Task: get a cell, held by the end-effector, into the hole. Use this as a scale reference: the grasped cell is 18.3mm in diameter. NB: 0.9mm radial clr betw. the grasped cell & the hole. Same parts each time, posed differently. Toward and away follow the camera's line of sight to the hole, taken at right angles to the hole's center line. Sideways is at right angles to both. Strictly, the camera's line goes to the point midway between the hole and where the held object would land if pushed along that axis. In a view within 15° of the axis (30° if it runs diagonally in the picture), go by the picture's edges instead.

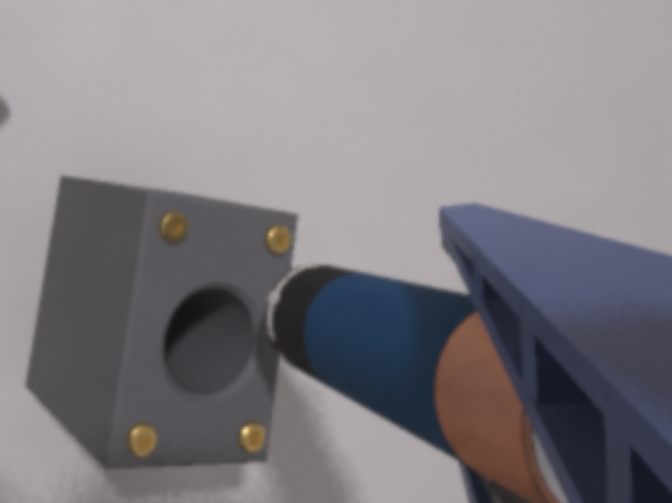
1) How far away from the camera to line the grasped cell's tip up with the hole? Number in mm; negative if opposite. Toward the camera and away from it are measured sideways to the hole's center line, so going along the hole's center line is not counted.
-4.6
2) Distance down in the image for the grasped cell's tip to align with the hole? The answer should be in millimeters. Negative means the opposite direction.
11.2
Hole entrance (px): (213, 343)
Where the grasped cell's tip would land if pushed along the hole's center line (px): (253, 294)
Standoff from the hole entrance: 18.5 mm

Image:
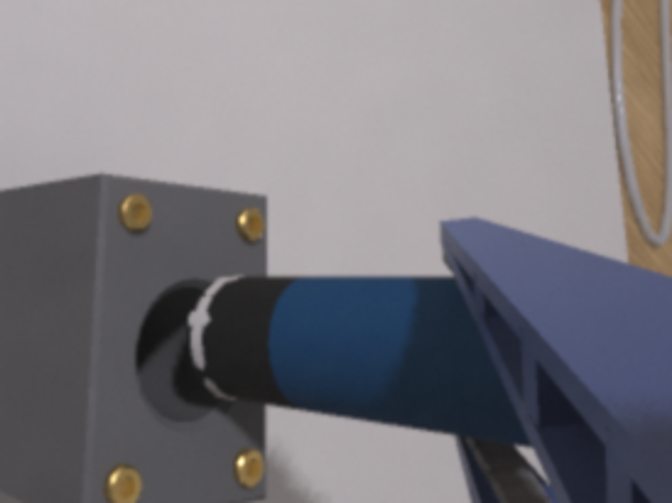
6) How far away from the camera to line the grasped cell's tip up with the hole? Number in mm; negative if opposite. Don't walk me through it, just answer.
-5.5
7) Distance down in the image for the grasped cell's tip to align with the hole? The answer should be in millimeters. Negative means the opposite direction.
3.3
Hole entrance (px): (193, 353)
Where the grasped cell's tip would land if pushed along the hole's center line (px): (222, 335)
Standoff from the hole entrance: 1.2 mm

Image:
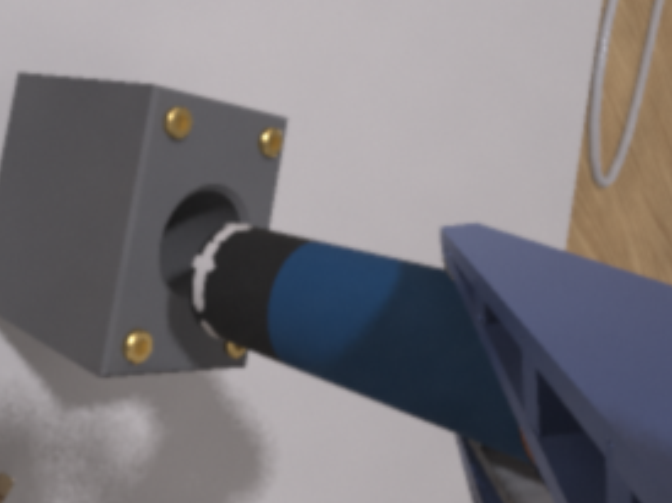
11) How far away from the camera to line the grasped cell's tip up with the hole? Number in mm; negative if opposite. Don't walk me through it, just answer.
5.3
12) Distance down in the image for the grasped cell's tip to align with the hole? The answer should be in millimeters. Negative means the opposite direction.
-4.0
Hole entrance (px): (207, 246)
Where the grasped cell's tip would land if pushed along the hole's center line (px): (179, 261)
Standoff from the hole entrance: 12.3 mm

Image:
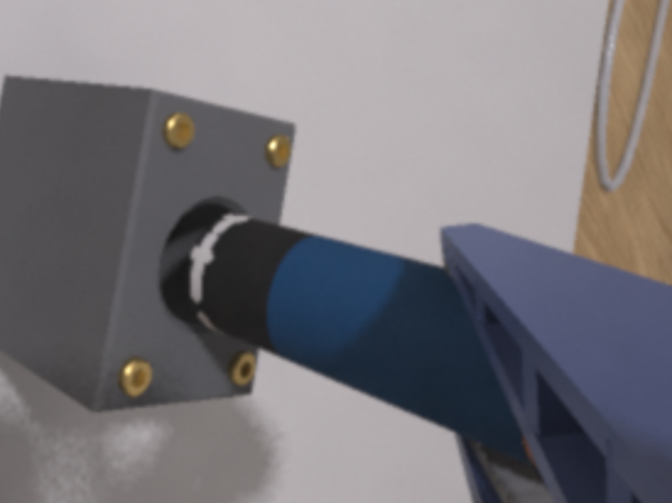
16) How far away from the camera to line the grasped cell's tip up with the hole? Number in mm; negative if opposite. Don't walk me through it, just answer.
0.0
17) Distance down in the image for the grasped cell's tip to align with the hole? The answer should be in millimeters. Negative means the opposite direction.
0.0
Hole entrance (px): (210, 265)
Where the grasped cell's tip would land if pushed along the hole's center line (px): (210, 265)
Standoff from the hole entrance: 3.8 mm

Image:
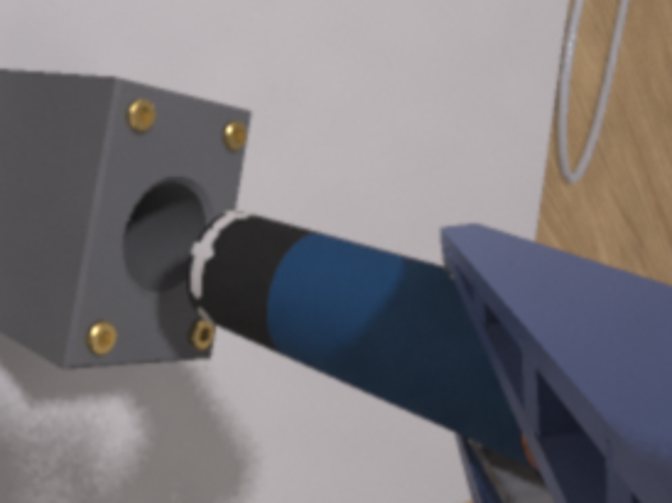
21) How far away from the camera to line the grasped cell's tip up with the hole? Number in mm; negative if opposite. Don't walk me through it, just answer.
2.9
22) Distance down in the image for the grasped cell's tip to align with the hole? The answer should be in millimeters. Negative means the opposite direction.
-1.7
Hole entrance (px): (171, 238)
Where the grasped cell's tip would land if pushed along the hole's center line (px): (157, 244)
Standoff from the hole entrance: 17.1 mm

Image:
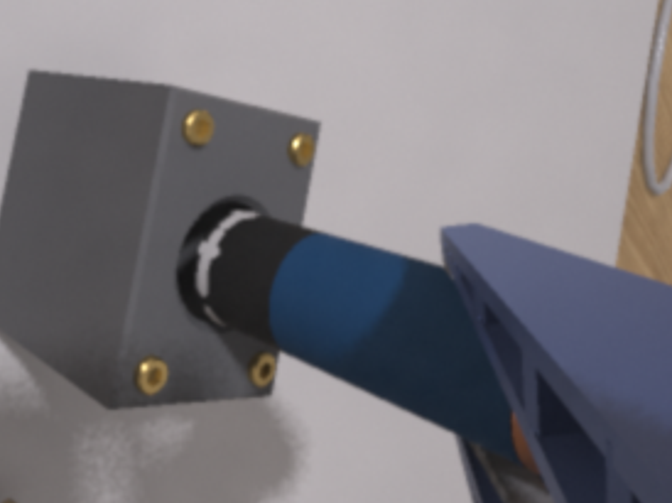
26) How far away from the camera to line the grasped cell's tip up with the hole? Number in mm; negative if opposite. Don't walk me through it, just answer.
-0.8
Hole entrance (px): (230, 264)
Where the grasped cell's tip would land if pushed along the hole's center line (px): (233, 265)
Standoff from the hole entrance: 0.4 mm

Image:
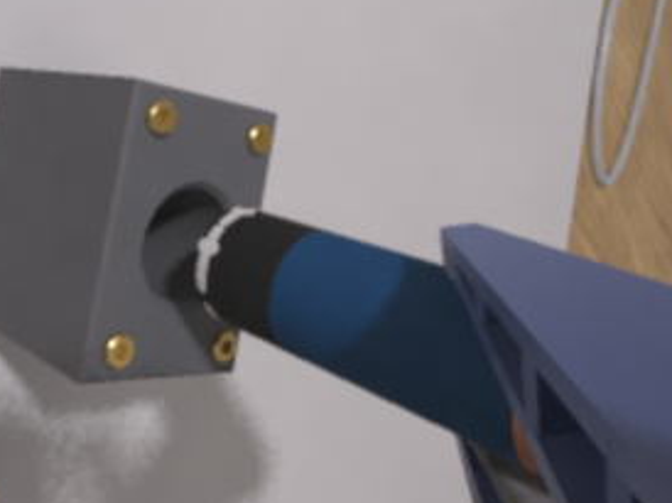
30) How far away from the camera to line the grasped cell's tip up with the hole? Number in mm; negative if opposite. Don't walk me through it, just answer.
-0.1
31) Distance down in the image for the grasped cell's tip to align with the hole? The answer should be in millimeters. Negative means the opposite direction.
-0.2
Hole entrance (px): (192, 246)
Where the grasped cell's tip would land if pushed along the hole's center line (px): (192, 248)
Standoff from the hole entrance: 10.1 mm

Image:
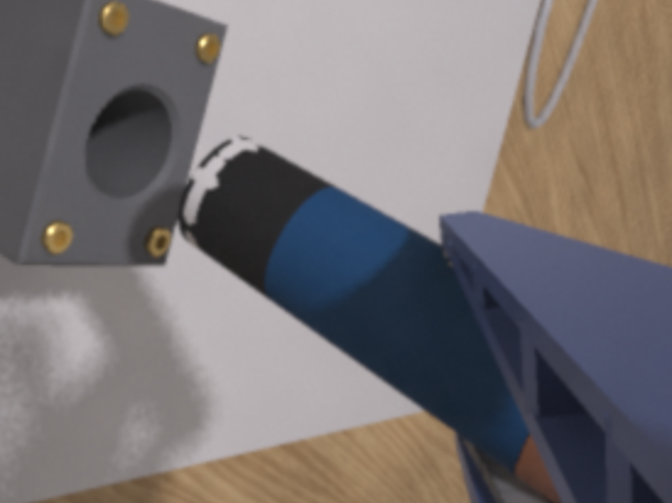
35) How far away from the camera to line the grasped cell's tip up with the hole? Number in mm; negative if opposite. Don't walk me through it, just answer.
3.1
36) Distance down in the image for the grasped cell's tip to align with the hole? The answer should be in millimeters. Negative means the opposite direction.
-1.8
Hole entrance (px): (135, 146)
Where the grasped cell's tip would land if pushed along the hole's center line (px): (119, 151)
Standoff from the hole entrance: 24.1 mm
